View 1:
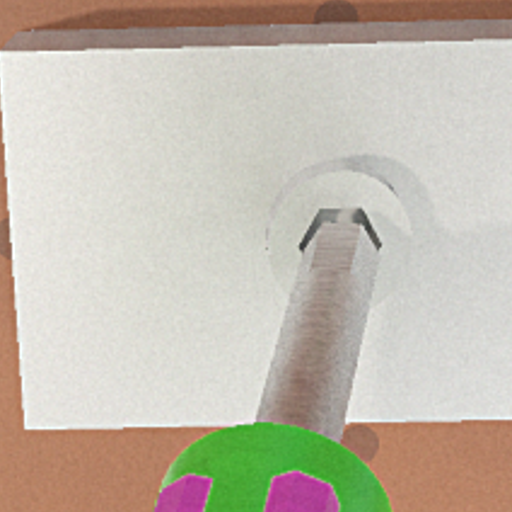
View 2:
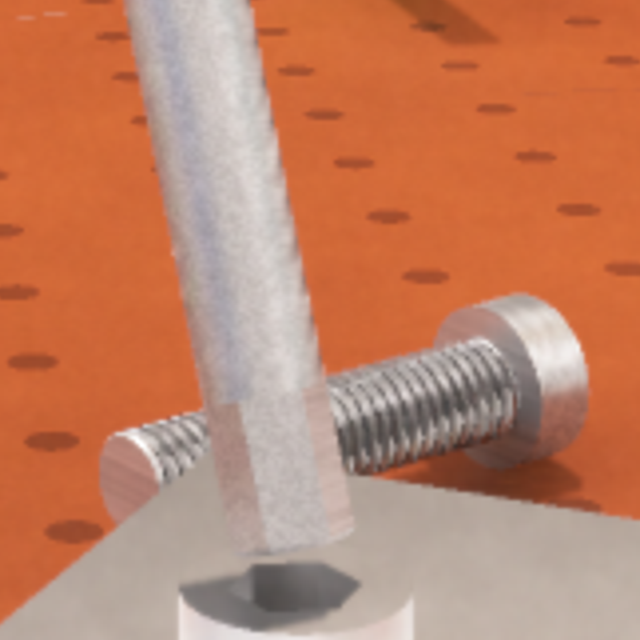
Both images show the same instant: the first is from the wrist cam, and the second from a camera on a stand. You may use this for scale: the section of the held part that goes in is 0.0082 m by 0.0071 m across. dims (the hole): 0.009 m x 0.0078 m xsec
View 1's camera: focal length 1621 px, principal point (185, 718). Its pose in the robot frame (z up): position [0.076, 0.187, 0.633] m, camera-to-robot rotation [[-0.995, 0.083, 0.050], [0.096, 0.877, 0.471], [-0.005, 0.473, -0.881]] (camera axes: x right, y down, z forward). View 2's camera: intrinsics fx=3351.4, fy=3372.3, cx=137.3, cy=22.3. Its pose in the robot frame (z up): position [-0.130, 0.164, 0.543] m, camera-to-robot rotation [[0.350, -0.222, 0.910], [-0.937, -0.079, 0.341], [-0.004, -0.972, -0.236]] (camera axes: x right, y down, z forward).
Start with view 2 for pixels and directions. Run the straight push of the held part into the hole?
Not yet. Tilt the held part's rear end 11.9° to the right and 17.5° nearer to the camera, pivoting on its tip. Then slide it straight in.
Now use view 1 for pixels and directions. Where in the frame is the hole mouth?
(340, 245)
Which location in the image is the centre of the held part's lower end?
(342, 251)
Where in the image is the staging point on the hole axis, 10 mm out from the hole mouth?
(348, 267)
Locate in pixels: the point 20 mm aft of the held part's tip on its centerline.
(315, 358)
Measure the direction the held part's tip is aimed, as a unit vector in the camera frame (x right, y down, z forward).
[0.19, -0.71, 0.68]
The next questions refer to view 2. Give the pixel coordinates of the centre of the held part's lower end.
(295, 547)
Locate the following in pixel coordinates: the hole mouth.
(295, 586)
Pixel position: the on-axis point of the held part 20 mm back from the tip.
(234, 242)
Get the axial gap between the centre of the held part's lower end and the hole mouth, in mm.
2.7
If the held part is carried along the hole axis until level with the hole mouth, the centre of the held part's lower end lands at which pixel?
(294, 586)
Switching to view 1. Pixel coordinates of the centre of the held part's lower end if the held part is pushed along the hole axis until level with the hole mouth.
(340, 246)
